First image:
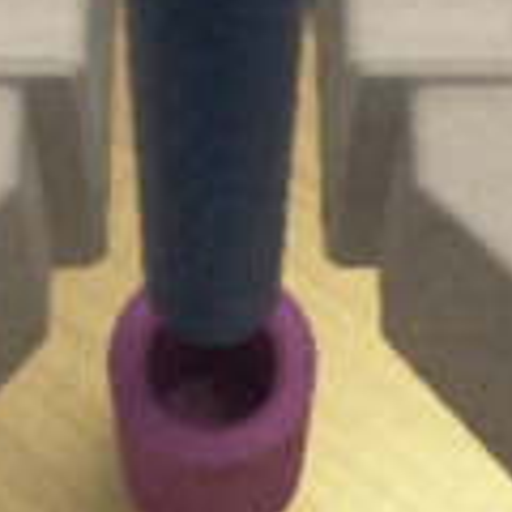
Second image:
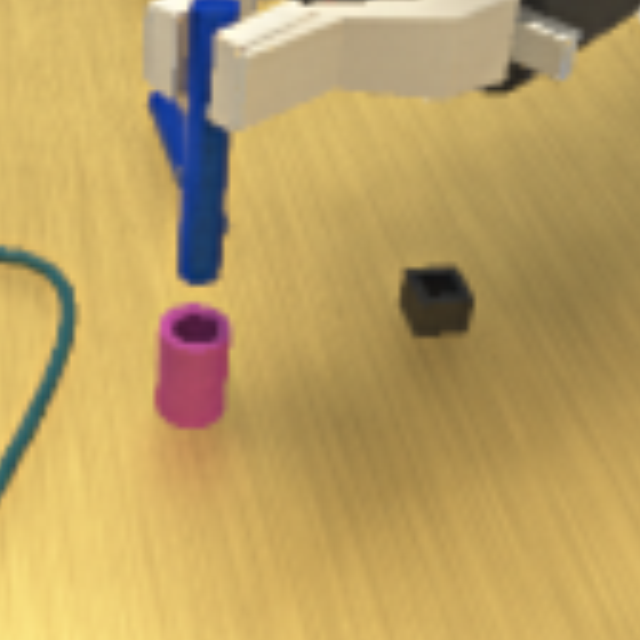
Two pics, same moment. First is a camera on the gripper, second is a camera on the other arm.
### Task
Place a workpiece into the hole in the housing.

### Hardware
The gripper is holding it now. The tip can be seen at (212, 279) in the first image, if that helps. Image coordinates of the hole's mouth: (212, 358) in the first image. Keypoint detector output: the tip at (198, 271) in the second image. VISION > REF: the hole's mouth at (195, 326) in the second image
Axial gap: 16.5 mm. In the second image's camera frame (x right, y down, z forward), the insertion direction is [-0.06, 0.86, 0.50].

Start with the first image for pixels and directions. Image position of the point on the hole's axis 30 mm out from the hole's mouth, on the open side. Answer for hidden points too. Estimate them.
(212, 206)
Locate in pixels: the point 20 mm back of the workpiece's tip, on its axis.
(213, 160)
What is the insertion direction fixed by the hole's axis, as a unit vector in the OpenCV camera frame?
[0.00, 0.56, 0.83]
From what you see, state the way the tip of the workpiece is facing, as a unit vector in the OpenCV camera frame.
[0.00, 0.57, 0.82]
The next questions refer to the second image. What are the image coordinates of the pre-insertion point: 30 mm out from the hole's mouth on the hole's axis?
(202, 223)
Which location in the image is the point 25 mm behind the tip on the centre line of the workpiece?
(204, 181)
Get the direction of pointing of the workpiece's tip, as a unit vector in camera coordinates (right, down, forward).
[-0.06, 0.86, 0.51]
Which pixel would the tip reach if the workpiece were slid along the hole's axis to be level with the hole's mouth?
(194, 327)
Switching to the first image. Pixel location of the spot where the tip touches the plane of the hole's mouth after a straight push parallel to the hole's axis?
(212, 356)
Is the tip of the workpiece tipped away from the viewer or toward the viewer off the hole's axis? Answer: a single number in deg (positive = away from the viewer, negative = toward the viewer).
0
